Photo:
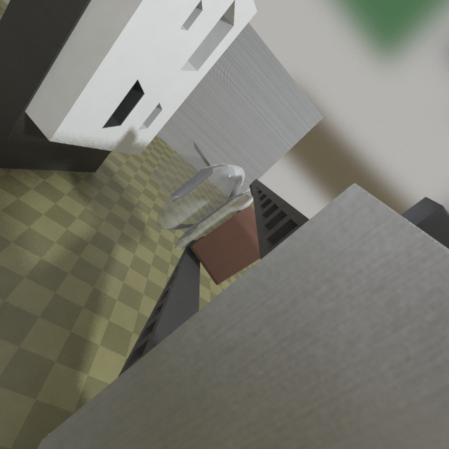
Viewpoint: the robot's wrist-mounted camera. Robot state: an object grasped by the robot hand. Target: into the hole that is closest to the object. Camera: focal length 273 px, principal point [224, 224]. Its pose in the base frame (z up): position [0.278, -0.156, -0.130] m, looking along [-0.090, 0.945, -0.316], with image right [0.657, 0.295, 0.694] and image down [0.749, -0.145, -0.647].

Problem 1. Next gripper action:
Tilt the object's back end 6.4° right and 3.7° toward the camera, pivoting on its leading end. Move the object 2.0 mm left and 5.6 mm toward the camera. Then guide it straight in.

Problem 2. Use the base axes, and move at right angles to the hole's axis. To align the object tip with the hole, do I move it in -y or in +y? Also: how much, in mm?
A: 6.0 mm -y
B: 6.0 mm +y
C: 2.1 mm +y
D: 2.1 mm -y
A

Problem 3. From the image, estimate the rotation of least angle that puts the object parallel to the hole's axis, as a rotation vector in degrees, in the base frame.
[0, -7, -2]

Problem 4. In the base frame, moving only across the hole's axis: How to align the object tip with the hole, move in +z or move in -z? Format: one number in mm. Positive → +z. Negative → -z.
-0.2

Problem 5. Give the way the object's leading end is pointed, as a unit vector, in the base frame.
[-0.99, -0.03, 0.13]

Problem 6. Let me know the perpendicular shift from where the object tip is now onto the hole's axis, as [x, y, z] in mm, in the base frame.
[0.0, -6.0, -0.2]

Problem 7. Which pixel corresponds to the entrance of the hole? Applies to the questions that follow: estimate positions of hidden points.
[126, 107]

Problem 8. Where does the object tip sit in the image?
[174, 157]

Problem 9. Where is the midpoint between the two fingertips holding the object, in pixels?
[224, 217]

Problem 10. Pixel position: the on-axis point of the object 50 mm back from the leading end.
[220, 223]

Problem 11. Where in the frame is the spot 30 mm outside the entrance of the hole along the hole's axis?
[156, 142]

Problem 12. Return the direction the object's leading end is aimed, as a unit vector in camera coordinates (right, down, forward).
[-0.57, -0.82, 0.02]

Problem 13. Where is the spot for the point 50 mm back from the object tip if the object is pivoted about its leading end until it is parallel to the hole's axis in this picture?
[227, 217]

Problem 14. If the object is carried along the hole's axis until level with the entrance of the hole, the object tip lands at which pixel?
[132, 109]

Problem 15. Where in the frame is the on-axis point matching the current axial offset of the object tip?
[169, 157]
